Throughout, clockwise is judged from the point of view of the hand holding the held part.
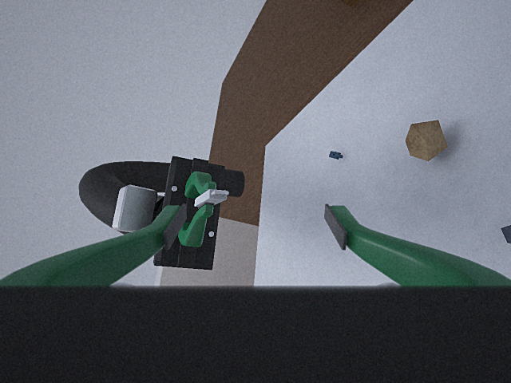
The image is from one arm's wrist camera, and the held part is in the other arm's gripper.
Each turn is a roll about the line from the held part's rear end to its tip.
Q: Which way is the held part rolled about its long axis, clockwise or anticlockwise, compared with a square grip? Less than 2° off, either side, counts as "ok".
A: clockwise
